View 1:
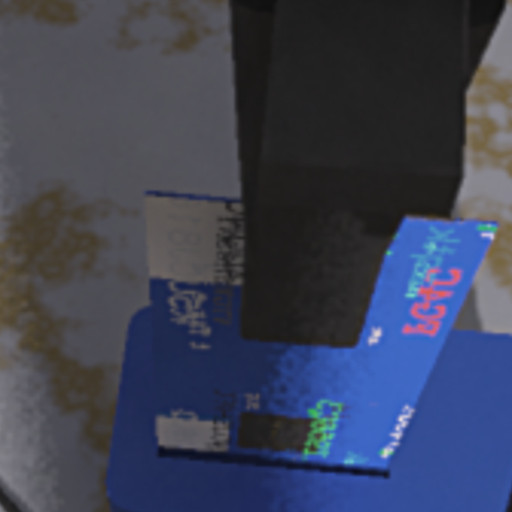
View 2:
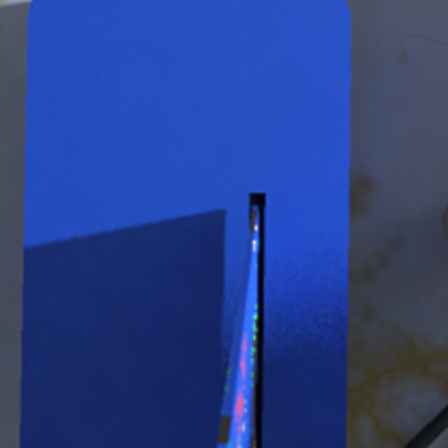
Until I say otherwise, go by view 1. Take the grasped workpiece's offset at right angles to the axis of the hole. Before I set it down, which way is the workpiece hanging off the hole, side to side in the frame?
Left
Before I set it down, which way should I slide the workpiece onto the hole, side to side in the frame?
Right
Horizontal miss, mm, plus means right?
-1 mm
